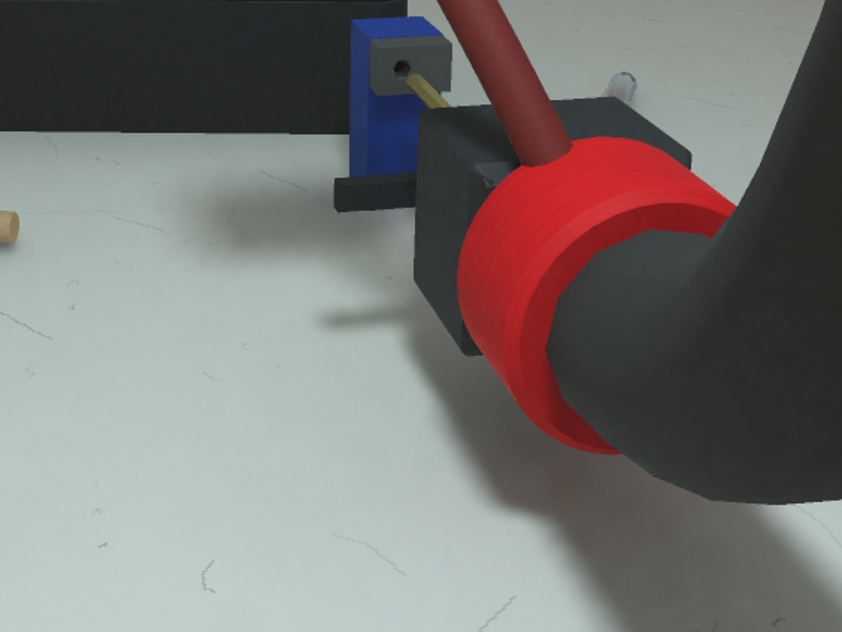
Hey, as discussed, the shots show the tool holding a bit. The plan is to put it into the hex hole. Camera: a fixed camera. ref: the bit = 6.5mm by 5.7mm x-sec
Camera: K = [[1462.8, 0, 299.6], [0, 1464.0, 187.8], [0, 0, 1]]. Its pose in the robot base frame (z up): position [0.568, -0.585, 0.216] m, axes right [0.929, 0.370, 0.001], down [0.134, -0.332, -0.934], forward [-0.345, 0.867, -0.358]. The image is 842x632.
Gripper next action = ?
It's lined up and straight, so guide it straight in.
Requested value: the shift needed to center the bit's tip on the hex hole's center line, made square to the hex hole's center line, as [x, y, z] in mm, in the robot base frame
[0.0, 0.0, 0.0]
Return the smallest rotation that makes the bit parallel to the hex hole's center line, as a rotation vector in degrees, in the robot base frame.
[0, 0, 0]
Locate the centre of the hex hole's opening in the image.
(402, 69)
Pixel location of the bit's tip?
(414, 81)
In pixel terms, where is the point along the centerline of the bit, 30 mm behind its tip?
(438, 105)
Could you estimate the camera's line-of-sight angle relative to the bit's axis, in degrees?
23.5 deg
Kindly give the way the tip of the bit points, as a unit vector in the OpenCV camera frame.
[-0.21, -0.35, 0.91]
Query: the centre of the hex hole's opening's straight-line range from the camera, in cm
55.2 cm
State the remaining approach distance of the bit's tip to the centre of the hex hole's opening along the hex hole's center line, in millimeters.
15.2 mm
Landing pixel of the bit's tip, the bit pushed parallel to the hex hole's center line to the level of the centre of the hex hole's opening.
(402, 69)
